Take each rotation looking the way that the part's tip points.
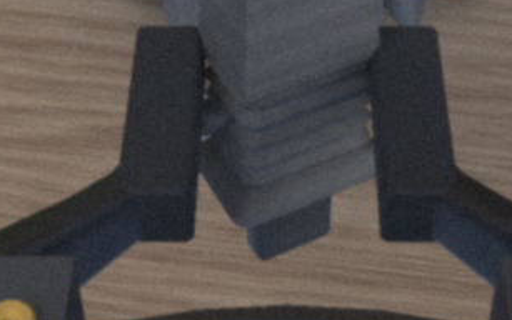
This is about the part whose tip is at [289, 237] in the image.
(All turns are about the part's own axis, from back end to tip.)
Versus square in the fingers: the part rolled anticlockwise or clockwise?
Anticlockwise
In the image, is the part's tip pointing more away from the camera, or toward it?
Away
